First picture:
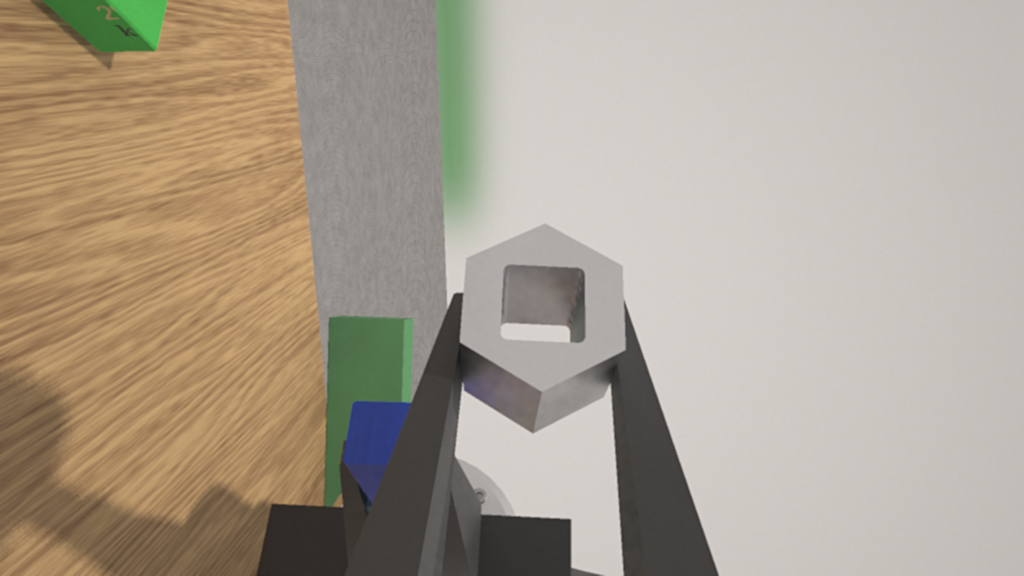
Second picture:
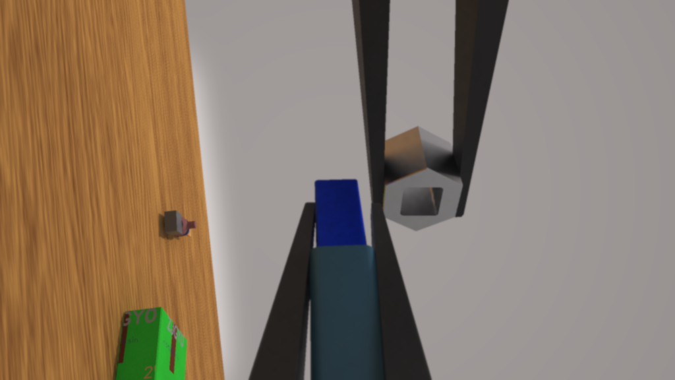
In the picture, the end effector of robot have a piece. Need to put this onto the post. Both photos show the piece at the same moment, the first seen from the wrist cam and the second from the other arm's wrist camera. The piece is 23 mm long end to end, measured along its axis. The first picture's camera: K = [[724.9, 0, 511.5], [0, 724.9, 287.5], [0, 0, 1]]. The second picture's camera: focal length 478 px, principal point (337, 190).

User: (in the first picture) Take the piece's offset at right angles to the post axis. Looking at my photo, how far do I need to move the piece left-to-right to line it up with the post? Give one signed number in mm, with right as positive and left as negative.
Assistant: -31 mm

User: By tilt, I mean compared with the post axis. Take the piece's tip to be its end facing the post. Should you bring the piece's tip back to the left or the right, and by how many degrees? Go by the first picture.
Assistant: The right, 2°

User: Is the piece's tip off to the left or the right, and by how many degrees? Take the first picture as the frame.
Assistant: The left, 2°

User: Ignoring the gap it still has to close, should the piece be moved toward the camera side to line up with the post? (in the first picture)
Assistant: Yes

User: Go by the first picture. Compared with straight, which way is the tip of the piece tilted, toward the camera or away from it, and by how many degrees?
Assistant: Away from the camera, 6°

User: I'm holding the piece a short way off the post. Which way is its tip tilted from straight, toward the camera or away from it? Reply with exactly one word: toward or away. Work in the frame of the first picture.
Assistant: away
